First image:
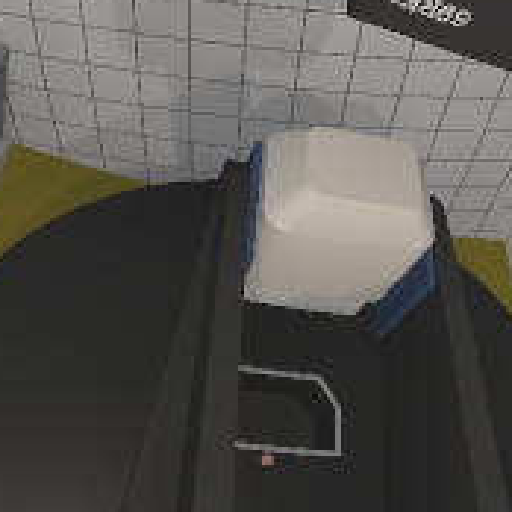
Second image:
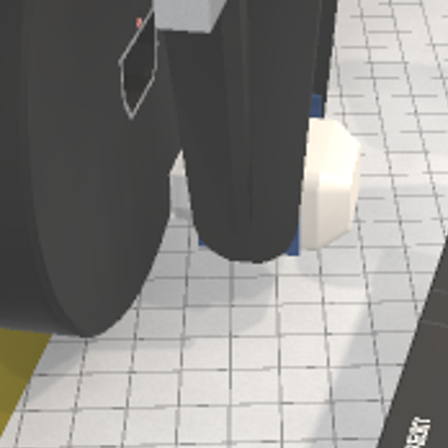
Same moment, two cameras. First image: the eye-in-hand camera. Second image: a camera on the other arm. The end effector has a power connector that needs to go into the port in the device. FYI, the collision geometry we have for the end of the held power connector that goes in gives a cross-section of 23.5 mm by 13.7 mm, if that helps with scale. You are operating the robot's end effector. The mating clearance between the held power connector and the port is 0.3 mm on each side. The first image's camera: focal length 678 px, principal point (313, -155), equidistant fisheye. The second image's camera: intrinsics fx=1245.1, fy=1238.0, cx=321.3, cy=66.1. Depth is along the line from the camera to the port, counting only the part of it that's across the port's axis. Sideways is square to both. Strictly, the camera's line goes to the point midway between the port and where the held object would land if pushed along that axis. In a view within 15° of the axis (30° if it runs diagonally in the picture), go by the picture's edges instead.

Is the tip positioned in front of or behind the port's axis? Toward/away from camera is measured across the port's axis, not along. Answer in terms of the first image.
behind
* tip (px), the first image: (292, 276)
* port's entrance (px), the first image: (269, 409)
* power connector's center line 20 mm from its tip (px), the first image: (326, 225)
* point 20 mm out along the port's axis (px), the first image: (303, 378)
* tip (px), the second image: (184, 170)
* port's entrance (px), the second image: (140, 64)
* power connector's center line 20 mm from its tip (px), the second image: (274, 179)
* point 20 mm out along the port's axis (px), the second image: (234, 72)
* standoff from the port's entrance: 8.5 mm
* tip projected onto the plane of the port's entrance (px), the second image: (146, 167)
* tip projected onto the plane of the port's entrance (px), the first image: (279, 293)
